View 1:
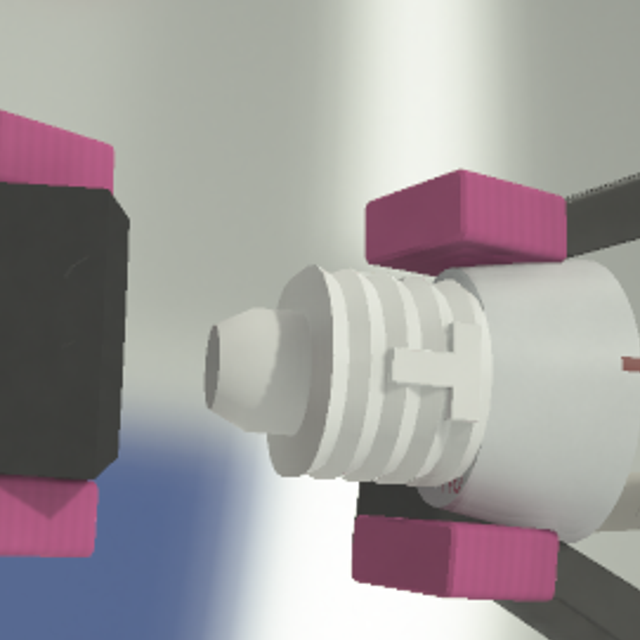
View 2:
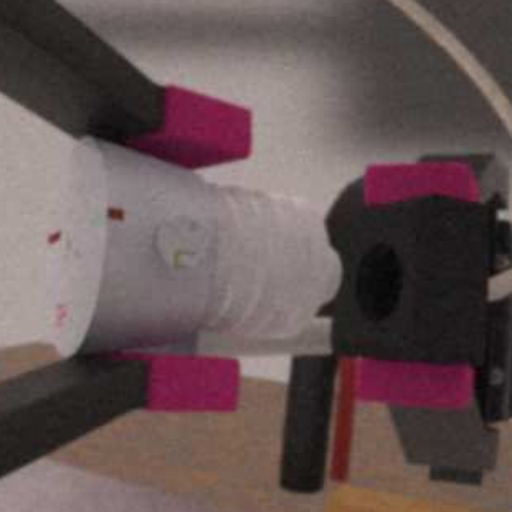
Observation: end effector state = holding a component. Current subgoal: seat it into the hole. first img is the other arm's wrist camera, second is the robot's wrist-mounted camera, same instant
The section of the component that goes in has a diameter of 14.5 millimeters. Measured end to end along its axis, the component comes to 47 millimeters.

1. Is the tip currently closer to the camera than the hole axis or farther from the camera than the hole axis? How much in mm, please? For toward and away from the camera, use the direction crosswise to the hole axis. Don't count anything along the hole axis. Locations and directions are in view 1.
closer, 0.1 mm

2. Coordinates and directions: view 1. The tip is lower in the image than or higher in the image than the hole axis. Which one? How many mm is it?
higher, 0.2 mm
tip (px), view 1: (211, 366)
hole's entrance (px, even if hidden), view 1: (111, 360)
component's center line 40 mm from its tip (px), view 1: (522, 395)
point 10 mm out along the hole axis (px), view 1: (196, 367)
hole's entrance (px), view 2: (377, 282)
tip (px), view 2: (326, 275)
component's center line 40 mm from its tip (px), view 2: (116, 250)
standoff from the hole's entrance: 11.8 mm
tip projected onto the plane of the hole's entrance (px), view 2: (377, 282)
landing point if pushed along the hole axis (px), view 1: (112, 359)
